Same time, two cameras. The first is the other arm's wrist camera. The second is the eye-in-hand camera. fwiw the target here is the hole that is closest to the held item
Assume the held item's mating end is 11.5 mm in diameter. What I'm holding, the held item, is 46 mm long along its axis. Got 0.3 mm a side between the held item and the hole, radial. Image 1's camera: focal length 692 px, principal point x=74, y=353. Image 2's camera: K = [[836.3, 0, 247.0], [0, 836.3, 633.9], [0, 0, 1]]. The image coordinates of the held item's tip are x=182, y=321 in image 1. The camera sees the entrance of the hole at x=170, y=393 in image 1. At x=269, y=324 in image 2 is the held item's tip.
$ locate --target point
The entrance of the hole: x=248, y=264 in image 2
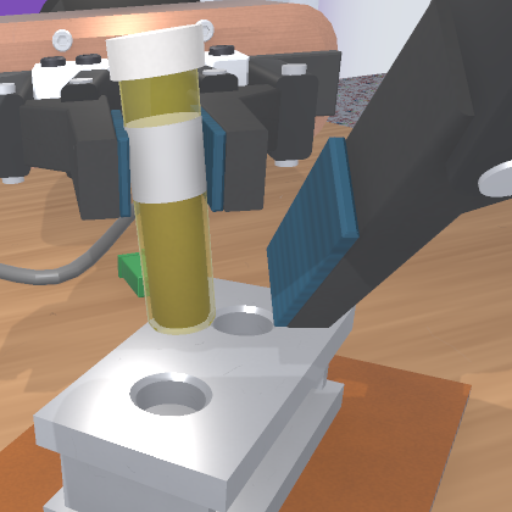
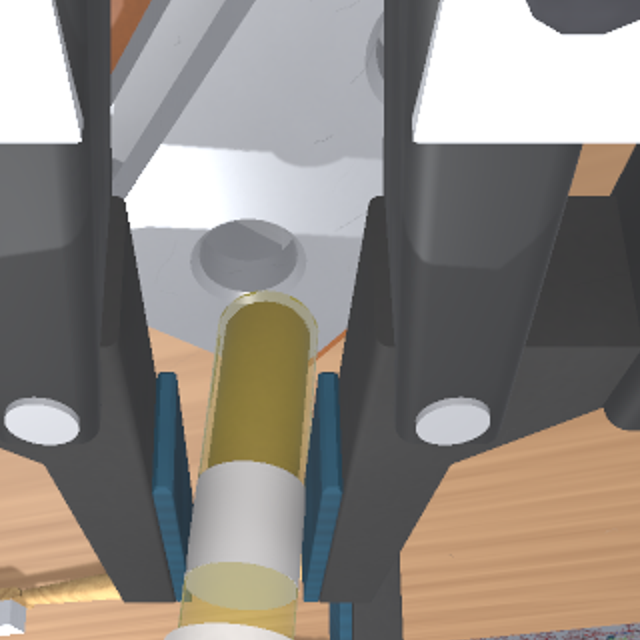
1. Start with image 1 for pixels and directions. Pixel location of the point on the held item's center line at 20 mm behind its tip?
x=170, y=207

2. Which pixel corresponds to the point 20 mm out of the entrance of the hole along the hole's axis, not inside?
x=170, y=287

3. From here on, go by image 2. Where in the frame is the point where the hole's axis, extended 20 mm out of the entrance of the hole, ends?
x=248, y=403

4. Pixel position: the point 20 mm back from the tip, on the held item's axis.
x=253, y=473

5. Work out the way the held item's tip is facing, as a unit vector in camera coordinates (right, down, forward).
[0.09, -0.93, 0.36]

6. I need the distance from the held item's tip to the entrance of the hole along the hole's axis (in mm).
11.9 mm

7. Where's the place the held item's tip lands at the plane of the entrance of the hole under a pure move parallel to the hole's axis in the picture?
x=268, y=241

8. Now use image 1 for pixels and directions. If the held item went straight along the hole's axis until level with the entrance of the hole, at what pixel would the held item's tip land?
x=181, y=381

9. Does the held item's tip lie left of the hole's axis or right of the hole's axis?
Right

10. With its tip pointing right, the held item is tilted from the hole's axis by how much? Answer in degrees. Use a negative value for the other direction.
6

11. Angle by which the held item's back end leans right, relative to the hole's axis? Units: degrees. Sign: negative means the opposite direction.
-6

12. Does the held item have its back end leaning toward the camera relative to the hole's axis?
No

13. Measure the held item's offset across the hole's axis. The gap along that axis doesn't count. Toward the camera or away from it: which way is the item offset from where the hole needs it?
Away

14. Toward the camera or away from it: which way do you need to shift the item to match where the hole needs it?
Toward

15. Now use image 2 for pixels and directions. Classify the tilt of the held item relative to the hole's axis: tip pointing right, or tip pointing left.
Right

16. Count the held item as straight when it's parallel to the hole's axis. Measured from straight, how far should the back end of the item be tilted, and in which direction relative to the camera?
3°, away from the camera

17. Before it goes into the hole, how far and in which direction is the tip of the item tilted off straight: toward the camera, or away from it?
3° away from the camera
